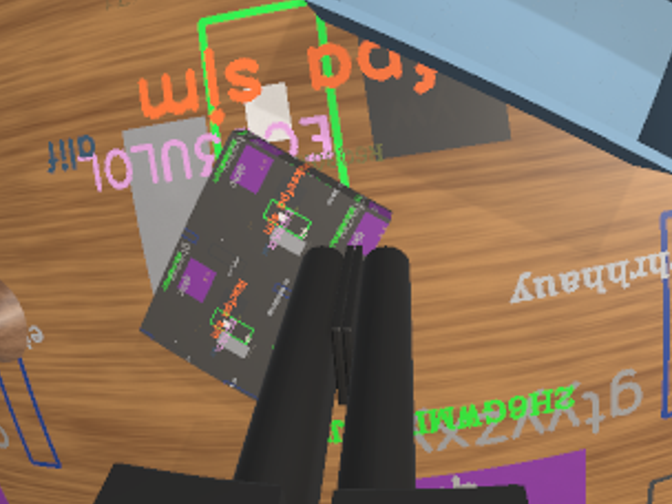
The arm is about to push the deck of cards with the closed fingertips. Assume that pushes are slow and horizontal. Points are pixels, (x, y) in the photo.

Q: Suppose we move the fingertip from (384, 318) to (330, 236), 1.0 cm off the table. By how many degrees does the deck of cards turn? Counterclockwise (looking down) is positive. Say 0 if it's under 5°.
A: 28
